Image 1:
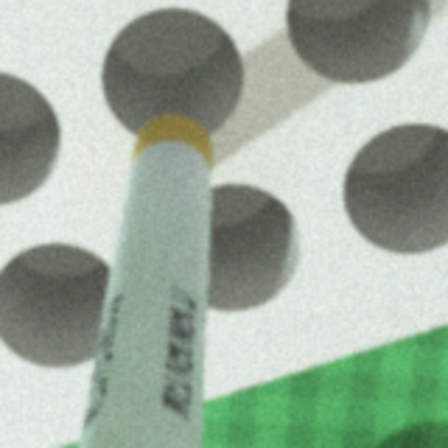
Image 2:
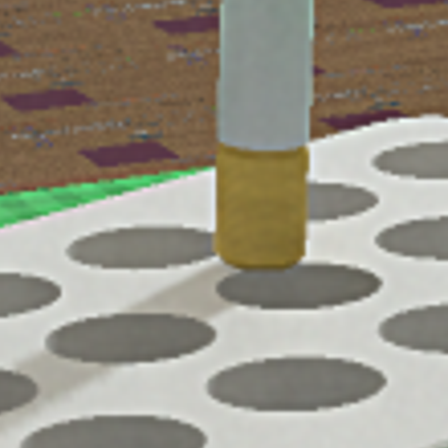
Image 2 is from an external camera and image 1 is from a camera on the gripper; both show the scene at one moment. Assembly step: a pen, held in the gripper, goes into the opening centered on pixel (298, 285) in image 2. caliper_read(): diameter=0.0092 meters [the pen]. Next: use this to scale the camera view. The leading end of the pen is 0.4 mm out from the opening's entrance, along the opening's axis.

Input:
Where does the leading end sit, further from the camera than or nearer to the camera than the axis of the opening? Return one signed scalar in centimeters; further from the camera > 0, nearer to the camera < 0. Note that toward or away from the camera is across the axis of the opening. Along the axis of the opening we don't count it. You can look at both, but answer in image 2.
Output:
0.8

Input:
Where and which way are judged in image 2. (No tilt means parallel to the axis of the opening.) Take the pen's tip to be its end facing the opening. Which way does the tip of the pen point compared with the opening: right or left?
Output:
Left

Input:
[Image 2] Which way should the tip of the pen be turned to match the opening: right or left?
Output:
Right

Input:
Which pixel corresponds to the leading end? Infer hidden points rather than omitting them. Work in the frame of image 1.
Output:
(173, 150)

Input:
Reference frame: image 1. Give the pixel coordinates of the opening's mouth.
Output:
(172, 77)

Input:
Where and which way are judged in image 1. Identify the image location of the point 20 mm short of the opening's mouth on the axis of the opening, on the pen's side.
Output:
(178, 128)

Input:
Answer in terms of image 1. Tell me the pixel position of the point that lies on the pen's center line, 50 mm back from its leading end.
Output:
(157, 294)

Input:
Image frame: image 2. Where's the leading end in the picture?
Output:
(259, 261)

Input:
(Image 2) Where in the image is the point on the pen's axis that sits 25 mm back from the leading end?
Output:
(266, 17)

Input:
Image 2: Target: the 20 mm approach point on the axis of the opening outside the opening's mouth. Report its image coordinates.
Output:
(289, 87)

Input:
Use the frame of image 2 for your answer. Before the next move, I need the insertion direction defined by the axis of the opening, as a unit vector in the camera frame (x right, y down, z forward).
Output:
[0.05, 0.99, 0.13]

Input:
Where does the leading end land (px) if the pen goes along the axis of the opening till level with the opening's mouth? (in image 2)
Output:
(260, 265)

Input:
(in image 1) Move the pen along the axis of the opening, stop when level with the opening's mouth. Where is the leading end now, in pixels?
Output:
(173, 149)

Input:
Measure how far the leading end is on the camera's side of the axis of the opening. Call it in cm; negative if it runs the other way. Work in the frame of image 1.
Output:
-0.9

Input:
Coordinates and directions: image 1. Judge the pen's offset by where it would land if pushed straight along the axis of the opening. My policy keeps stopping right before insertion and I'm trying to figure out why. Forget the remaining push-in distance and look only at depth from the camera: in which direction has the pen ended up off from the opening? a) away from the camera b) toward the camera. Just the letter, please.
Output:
a
